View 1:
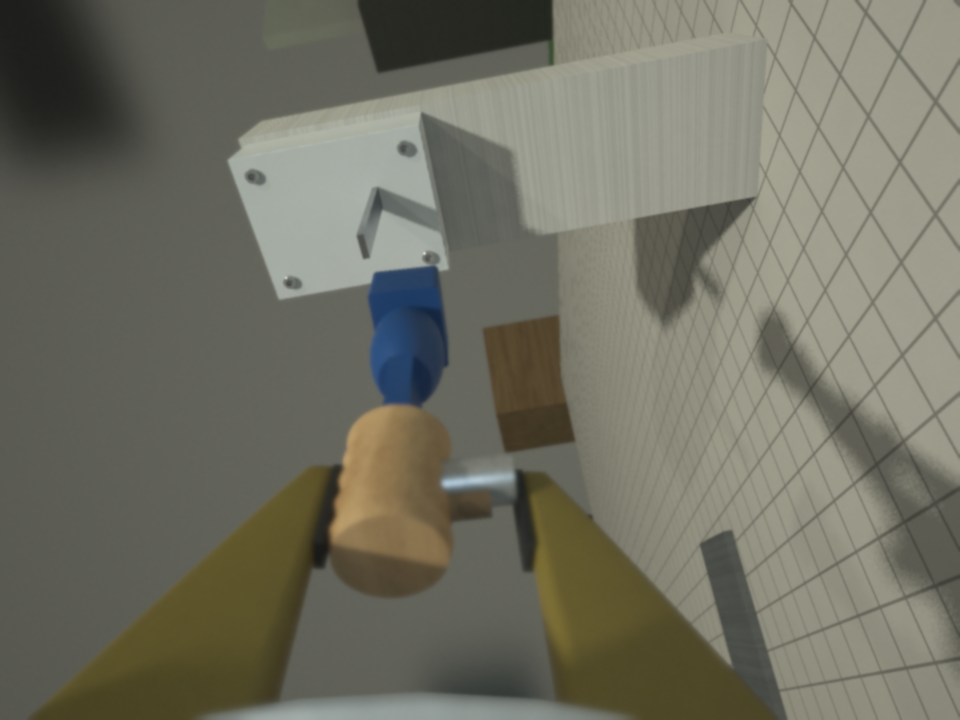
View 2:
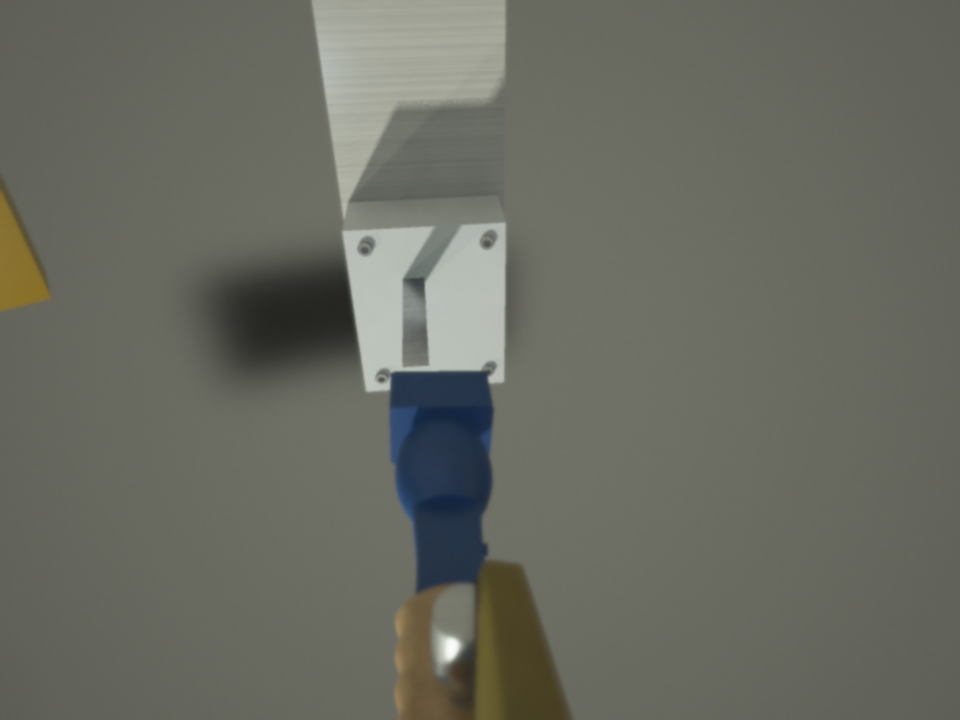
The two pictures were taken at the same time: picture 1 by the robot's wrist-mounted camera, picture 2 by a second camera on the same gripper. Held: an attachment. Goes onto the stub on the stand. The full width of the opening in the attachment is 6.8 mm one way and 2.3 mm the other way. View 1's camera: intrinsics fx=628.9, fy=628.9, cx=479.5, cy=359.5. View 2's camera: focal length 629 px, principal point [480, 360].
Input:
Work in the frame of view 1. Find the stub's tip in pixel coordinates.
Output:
[363, 246]

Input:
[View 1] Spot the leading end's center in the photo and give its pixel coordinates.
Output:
[411, 307]

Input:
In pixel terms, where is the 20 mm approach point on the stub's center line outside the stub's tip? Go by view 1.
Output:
[353, 280]

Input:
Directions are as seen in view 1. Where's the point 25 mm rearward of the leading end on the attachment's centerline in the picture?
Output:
[406, 371]

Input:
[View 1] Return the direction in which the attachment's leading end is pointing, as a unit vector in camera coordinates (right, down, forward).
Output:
[-0.05, -0.51, 0.86]

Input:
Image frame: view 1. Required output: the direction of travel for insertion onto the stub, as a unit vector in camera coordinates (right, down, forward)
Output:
[-0.05, -0.51, 0.86]

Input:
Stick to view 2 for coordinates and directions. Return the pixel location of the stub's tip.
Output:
[415, 363]

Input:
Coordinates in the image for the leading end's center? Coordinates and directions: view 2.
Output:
[438, 398]

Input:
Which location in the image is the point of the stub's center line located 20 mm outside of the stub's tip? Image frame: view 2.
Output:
[417, 418]

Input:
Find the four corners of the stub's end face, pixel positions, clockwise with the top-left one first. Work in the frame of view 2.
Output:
[402, 361], [428, 359], [429, 365], [402, 367]

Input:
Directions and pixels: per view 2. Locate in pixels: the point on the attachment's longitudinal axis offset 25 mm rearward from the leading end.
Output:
[445, 498]

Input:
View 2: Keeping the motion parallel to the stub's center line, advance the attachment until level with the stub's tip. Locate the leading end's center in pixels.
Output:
[433, 318]

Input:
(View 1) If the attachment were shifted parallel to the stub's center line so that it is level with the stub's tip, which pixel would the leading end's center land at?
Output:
[416, 256]

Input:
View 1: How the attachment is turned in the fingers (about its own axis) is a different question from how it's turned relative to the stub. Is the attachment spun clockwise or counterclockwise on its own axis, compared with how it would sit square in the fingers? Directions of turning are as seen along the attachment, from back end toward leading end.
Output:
Counterclockwise

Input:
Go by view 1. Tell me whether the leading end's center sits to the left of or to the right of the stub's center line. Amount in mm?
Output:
12.9 mm right

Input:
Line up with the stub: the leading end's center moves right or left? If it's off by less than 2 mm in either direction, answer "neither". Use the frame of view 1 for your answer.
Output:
Left

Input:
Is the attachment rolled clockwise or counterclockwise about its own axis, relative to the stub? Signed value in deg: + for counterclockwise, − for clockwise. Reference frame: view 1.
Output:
-4.1

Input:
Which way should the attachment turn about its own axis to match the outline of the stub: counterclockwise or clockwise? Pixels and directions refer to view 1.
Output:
Counterclockwise
